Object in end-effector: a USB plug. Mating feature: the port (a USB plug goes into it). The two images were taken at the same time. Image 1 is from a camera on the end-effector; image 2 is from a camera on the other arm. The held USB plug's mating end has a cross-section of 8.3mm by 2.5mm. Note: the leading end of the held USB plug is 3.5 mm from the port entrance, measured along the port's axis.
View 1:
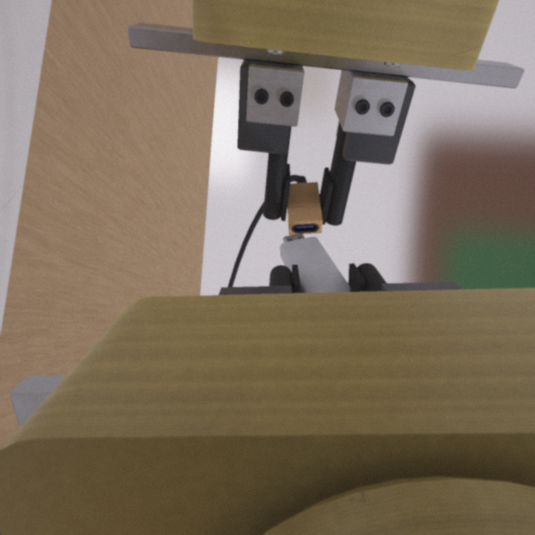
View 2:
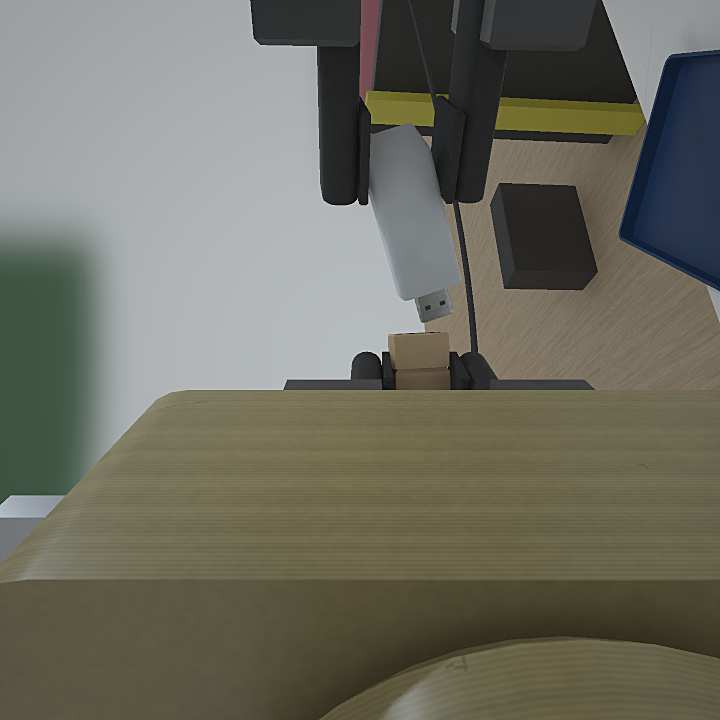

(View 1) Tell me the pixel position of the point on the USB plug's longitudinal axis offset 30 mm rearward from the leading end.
[321, 285]

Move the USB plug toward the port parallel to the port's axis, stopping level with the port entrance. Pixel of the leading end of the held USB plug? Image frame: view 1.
[292, 230]

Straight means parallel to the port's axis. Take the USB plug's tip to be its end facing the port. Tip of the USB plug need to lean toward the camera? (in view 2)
Yes

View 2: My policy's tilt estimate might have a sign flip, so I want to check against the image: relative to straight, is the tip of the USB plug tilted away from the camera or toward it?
The tip is tilted away from the camera.

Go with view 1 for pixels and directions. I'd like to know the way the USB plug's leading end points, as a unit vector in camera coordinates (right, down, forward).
[-0.27, -0.59, 0.76]

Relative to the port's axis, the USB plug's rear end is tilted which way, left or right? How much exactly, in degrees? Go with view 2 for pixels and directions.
Left, 12.5°

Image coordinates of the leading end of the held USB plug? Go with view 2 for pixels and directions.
[437, 317]

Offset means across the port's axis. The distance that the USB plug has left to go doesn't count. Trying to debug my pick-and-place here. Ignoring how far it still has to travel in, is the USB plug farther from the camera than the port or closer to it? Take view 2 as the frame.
Farther

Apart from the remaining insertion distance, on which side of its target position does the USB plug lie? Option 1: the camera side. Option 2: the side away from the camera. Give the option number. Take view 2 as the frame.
2

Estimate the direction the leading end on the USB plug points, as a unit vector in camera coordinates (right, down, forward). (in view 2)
[0.29, 0.90, 0.33]

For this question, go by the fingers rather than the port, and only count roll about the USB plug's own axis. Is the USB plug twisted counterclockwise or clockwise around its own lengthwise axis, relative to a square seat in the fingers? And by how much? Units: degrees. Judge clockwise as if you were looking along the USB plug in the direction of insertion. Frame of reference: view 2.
Counterclockwise, 1.3°

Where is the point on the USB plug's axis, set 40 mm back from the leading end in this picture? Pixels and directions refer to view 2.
[391, 144]

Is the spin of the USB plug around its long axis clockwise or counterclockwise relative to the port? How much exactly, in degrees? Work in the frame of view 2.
Clockwise, 2.8°

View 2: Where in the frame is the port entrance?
[417, 333]

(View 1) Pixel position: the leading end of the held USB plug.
[292, 237]

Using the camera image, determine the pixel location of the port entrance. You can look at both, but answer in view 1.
[305, 228]

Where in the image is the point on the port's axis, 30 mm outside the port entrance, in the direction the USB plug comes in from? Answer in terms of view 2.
[413, 204]

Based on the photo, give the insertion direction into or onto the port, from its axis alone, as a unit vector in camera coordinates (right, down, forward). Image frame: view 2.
[0.04, 1.00, 0.08]

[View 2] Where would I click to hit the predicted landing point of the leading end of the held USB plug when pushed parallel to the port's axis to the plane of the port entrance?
[437, 332]

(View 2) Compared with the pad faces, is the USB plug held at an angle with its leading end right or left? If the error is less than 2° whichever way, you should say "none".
Right
